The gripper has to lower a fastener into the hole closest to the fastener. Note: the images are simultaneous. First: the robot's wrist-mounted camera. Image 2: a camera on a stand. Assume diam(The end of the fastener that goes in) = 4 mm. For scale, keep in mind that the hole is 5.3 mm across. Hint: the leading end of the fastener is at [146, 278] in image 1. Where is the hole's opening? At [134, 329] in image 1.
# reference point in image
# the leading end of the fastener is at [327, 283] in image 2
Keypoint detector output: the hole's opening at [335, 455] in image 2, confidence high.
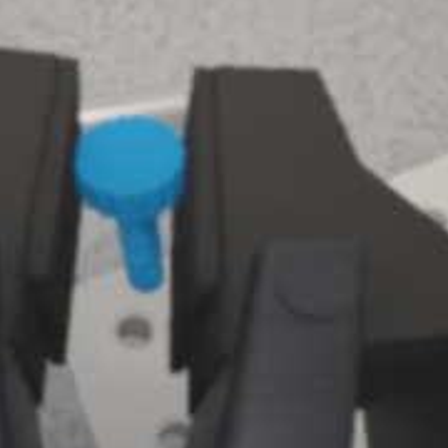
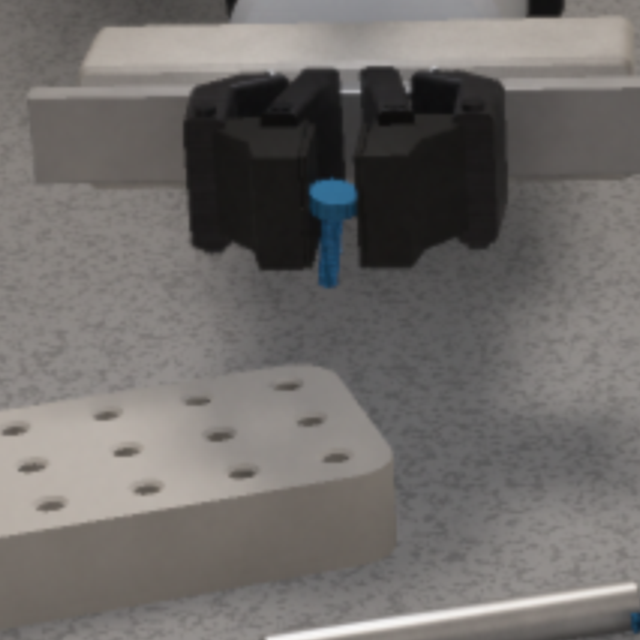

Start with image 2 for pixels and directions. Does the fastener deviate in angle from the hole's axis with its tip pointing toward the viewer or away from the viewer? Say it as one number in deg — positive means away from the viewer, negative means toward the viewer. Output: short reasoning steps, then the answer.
If it were straight, the fastener would be seen about 68° from end-on
It's seen about 59° from end-on
Its top leans 68 - 59 = 9° toward the viewer, so its tip points away from the viewer
So: 9
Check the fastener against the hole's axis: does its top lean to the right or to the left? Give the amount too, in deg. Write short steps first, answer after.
Tip at [327, 283]
20 mm back along its center line: [334, 193]
If it were straight, that would be at [322, 185]
The difference has a component of 11.7 px to the right
At about 5.29 px/mm, that's 11.7 / 5.29 = 2.2 mm
Its top leans asin(2.2 / 20) = 6° that way, so its tip points to the left
So: right, 6°
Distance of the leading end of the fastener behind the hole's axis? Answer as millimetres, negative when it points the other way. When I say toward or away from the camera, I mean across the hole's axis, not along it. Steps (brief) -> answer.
Image 2: tip at [327, 283], hole at [335, 455]
Image 1: tip at [146, 278], hole at [134, 329]
Let g be the gap along the axis, d the offset away from image 2's camera, and s the offset to the right in image 2
s ≈ 0.4 mm
In image 2 it looks 33.0 mm out along the axis: 0.91 g + 0.42 d = 33.0
In image 1 it looks 5.7 mm out along the axis: 0.32 g - 0.93 d - 0.17 s = 5.7
Solving: g = 33.8 mm, d = 5.4 mm
So: 5.4
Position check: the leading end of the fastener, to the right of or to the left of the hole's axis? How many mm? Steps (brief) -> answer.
Tip at [327, 283], hole at [335, 455]
Gap along the axis ≈ 33.8 mm
Pushed straight in, it lands at [337, 443]
Its miss has a component of 2.3 px to the right
Scale that way ≈ 5.15 px/mm
Offset = 2.3 / 5.15 = 0.4 mm
So: right, 0.4 mm
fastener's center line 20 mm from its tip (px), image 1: [128, 155]
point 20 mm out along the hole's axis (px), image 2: [330, 360]
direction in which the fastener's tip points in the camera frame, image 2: [-0.09, 0.86, 0.50]
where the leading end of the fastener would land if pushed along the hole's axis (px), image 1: [134, 361]
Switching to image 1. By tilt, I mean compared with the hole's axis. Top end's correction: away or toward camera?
toward
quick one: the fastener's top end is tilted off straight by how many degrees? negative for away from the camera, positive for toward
-9°
